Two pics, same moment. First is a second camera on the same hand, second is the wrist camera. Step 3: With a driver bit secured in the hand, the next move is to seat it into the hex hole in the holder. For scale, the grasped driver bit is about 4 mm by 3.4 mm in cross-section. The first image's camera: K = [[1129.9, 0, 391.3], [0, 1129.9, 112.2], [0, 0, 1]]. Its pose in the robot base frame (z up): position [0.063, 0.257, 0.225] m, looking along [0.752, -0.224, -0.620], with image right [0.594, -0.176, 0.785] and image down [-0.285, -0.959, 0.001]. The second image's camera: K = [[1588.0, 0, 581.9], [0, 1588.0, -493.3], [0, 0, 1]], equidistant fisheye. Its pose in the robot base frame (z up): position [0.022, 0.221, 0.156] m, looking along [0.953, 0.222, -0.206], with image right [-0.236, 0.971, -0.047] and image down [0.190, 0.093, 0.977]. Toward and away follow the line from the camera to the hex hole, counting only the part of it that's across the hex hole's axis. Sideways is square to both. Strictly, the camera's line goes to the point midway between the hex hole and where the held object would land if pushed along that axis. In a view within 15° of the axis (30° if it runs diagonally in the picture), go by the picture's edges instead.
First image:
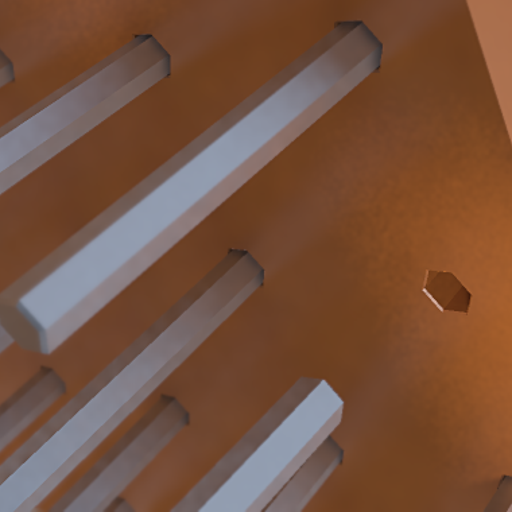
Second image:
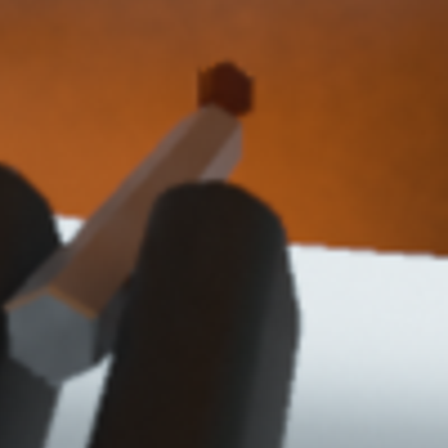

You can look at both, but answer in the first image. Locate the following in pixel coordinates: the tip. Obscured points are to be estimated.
(323, 397)
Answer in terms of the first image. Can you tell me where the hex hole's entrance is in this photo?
(446, 292)
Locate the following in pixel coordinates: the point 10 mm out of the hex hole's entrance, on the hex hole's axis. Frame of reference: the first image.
(375, 378)
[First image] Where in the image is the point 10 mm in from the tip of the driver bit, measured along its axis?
(227, 499)
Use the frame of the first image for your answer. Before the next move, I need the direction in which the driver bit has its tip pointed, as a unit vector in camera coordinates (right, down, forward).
[0.54, -0.44, 0.71]
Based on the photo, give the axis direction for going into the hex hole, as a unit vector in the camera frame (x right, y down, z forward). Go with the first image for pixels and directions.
[0.54, -0.50, 0.68]
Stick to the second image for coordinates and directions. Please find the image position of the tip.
(212, 136)
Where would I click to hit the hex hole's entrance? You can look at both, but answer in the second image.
(224, 91)
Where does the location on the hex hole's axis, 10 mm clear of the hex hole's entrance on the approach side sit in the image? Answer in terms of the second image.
(187, 116)
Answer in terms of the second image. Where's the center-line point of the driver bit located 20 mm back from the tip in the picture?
(140, 227)
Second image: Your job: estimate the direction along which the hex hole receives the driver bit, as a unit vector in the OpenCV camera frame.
[0.00, 0.21, 0.98]
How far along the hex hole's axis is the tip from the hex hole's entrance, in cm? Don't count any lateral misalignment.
1.50 cm
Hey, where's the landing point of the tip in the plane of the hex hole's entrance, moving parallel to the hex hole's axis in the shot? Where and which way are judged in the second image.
(264, 96)
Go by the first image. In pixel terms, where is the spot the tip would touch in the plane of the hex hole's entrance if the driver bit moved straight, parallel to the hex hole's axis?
(436, 264)
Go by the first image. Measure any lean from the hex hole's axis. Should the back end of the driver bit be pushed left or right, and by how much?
Right, 2.0°
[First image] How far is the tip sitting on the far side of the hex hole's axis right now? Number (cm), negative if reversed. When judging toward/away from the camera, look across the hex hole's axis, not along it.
-0.18
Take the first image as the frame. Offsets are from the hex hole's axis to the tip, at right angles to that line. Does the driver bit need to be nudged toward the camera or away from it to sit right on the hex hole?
Away from it
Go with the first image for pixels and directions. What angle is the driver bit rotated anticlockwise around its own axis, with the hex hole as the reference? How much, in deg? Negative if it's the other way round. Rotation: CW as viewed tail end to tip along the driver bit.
2.7
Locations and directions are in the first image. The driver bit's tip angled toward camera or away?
away
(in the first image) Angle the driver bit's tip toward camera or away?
toward
